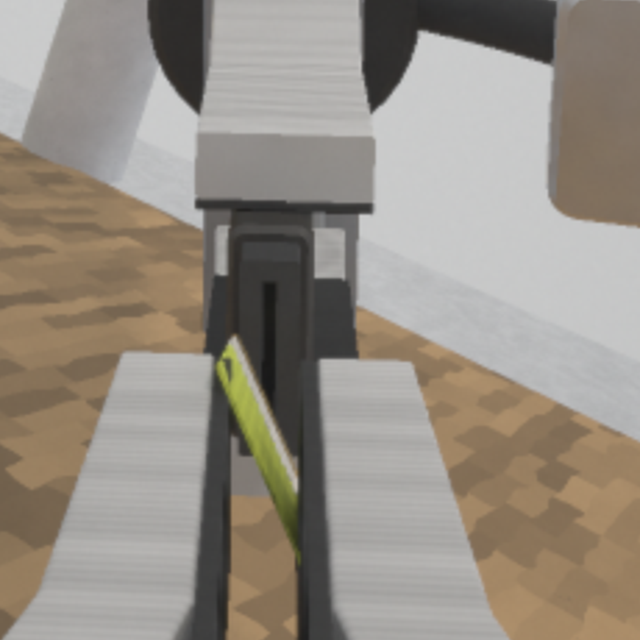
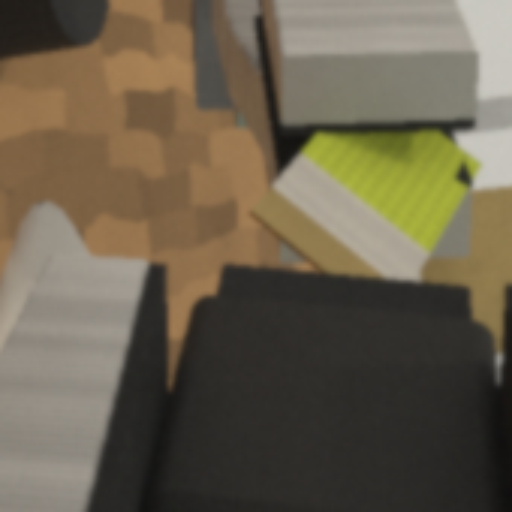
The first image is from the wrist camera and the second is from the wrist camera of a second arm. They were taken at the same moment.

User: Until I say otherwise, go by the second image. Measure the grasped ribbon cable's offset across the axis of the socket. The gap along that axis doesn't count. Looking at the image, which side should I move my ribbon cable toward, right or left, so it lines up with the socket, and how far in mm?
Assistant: Right, 2.4 mm
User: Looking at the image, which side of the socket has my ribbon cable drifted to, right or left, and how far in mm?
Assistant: Left, 2.4 mm
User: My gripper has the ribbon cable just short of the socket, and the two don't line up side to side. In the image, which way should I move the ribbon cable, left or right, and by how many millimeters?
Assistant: Right, 2.4 mm
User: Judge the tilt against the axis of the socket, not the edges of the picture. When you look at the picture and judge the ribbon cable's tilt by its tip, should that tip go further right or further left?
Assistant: The tip should go further right.
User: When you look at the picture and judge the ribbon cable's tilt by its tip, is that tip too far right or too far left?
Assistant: The tip is too far left.
